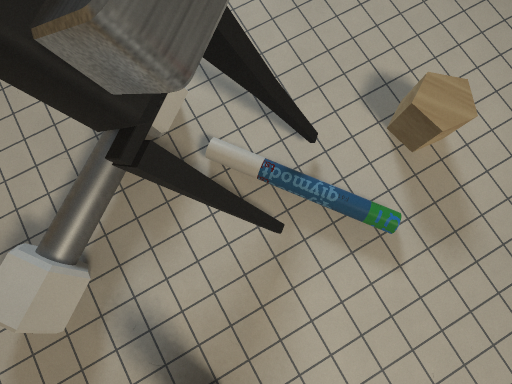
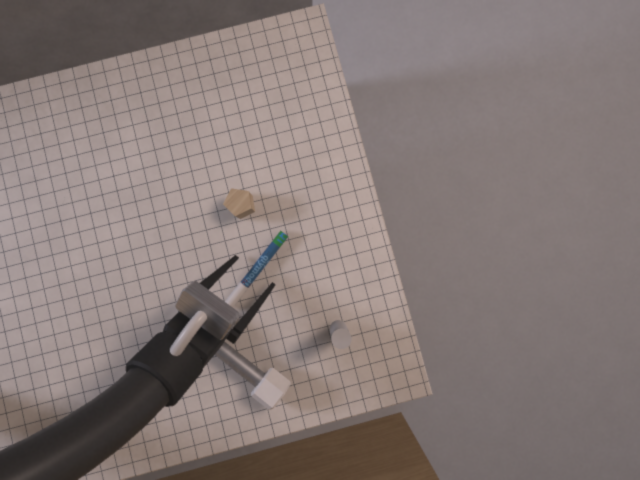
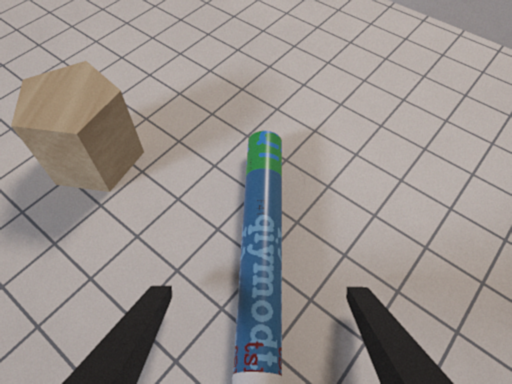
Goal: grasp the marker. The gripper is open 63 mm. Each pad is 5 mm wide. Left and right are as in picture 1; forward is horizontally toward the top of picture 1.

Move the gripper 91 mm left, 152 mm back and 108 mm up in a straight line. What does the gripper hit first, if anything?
Nothing
